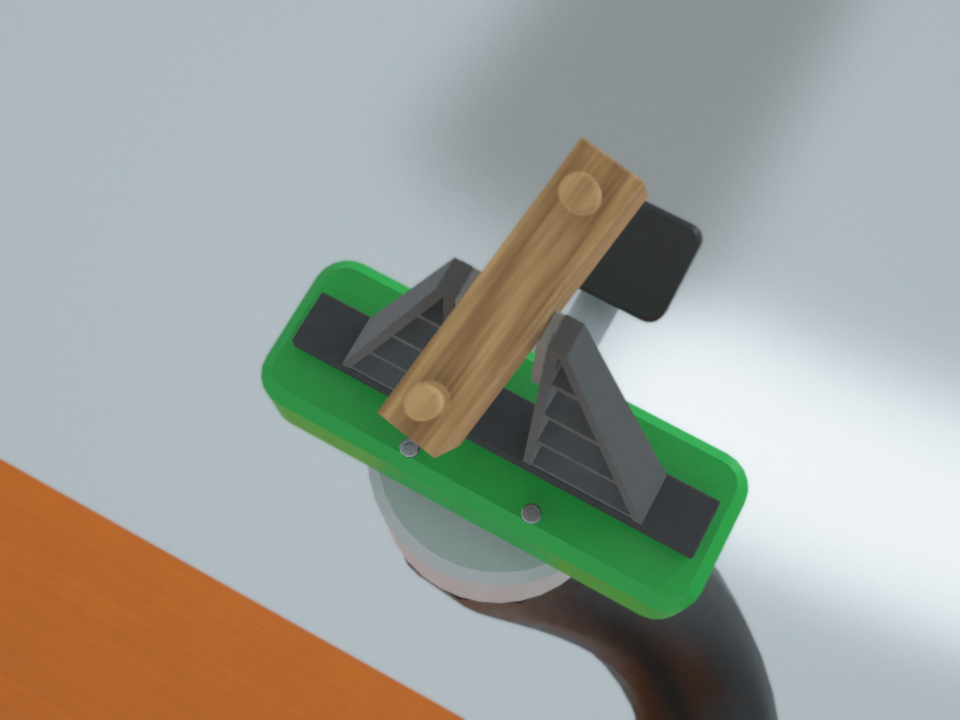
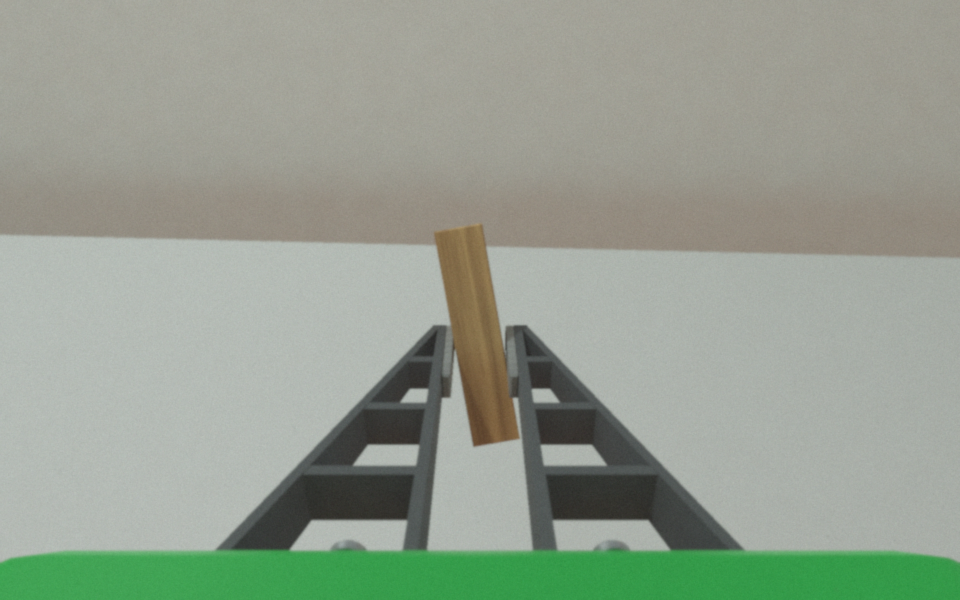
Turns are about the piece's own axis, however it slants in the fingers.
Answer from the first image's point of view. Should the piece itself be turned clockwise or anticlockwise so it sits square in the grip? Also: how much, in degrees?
Anticlockwise, 10°

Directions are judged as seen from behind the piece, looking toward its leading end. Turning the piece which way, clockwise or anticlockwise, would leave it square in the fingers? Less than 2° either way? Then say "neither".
Clockwise
